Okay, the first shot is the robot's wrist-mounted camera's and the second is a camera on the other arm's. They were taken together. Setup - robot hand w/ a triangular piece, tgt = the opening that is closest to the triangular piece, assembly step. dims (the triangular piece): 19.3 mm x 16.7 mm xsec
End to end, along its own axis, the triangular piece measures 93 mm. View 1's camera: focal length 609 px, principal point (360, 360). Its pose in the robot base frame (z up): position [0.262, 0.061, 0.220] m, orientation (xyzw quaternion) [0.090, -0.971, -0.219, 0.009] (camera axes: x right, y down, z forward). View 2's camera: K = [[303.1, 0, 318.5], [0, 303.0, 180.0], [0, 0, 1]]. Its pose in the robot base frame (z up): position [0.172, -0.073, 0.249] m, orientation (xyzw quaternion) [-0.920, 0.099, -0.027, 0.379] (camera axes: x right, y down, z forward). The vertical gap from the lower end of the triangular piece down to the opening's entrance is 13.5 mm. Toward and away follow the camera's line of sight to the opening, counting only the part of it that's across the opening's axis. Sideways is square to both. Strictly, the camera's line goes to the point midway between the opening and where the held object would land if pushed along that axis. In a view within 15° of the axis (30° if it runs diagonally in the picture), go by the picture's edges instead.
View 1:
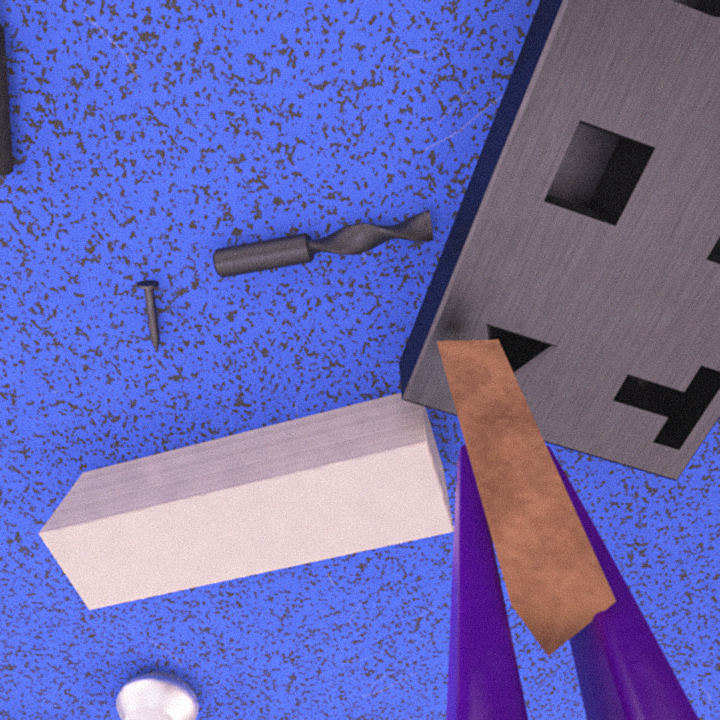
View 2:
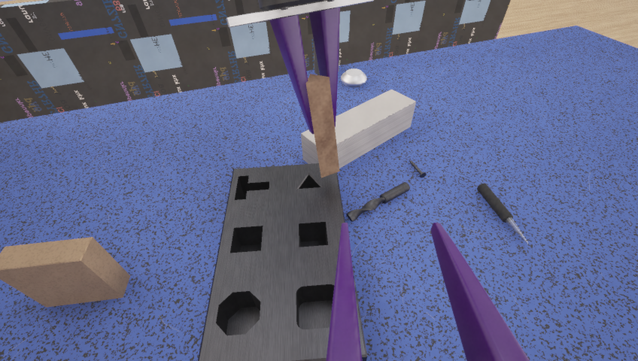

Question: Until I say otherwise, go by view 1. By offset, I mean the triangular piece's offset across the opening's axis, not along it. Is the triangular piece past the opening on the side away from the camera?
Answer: No
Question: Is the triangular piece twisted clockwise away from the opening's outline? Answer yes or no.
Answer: No
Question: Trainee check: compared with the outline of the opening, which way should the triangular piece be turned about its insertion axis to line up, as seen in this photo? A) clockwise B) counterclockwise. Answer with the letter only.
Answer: A
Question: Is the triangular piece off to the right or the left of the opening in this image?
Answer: The left
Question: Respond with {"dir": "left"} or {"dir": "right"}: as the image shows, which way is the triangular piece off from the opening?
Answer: {"dir": "left"}
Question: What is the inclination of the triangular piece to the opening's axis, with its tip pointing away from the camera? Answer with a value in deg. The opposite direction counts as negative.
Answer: -8
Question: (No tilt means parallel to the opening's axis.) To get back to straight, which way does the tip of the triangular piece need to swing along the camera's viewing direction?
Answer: Away from the camera
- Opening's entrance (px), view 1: (513, 354)
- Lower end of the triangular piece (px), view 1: (465, 355)
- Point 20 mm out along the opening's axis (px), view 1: (526, 381)
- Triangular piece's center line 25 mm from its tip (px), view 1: (482, 402)
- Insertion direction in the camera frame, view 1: [0.02, -0.43, 0.90]
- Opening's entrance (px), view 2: (309, 182)
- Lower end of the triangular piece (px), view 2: (328, 171)
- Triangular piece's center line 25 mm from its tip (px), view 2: (325, 150)
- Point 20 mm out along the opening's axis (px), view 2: (308, 168)
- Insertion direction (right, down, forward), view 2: [0.02, 0.70, 0.71]
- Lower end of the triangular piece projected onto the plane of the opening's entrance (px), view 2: (328, 181)
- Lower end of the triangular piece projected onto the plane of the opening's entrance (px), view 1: (460, 338)
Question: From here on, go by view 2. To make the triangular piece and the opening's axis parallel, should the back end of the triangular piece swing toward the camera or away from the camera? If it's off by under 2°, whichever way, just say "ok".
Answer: Toward
